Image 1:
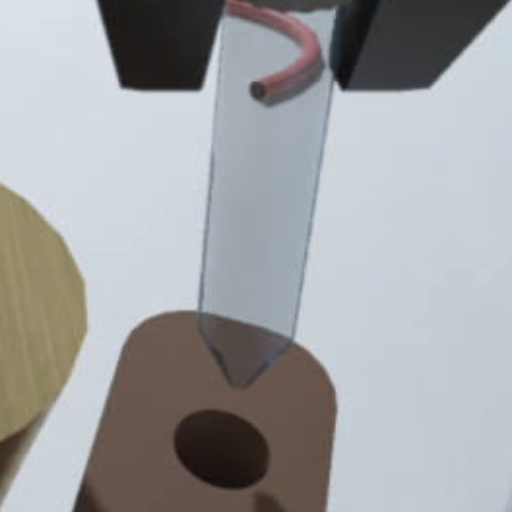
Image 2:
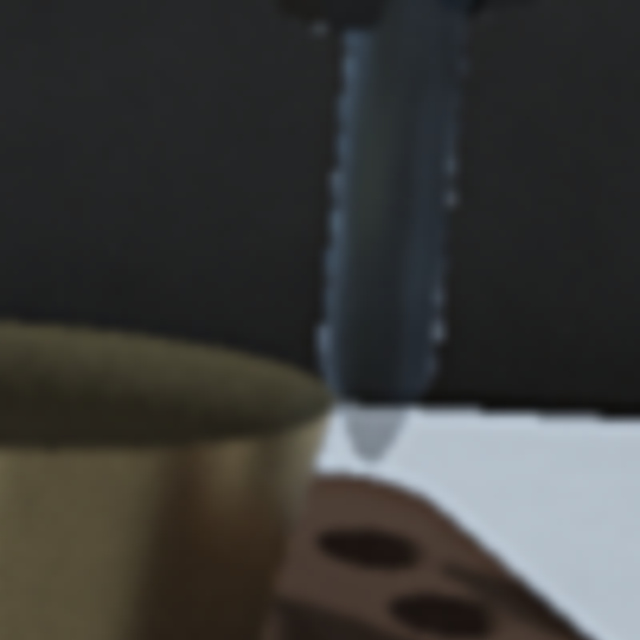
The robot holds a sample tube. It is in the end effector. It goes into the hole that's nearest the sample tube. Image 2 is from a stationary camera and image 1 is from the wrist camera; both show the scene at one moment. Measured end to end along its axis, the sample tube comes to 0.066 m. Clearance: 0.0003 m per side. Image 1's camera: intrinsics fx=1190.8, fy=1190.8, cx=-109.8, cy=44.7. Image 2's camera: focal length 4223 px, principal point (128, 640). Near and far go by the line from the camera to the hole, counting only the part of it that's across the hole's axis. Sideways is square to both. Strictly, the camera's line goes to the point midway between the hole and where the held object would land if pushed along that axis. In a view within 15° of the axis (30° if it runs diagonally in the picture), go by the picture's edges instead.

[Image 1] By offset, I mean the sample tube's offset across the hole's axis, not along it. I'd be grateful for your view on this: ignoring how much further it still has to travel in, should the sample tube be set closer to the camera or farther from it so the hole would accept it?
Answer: closer
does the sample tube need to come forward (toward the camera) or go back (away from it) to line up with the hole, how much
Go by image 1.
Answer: forward, 4 mm
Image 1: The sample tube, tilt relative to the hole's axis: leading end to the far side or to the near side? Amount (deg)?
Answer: Far side, 2.2°
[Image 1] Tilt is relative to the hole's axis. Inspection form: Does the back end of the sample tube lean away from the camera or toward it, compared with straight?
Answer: The back end leans 2.2° toward the camera.
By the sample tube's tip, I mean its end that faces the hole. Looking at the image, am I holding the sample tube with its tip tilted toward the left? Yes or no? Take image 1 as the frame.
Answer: No
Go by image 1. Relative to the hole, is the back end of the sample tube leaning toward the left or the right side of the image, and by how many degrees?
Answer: Toward the left side, 4.4 degrees
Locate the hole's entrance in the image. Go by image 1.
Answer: (221, 448)
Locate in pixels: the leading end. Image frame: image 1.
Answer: (238, 380)
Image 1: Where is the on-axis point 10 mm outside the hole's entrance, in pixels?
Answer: (235, 393)
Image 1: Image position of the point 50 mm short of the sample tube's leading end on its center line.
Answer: (280, 33)
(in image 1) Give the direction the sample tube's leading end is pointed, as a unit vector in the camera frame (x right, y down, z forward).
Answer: [0.09, 0.82, 0.57]
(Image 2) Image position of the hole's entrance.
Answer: (372, 548)
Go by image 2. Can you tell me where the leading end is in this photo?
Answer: (369, 457)
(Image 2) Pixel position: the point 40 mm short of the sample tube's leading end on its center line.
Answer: (404, 68)
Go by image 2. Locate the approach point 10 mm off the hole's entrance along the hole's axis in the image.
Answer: (386, 453)
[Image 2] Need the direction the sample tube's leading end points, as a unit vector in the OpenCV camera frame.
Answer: [-0.06, 0.90, 0.44]
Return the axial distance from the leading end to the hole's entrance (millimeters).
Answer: 8 mm
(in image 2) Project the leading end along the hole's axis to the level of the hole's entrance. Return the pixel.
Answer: (358, 534)
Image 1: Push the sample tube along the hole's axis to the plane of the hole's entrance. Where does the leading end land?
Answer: (227, 424)
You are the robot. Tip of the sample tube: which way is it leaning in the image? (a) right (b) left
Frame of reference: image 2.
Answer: a
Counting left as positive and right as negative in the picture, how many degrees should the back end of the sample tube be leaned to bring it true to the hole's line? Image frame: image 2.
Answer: -3.0°
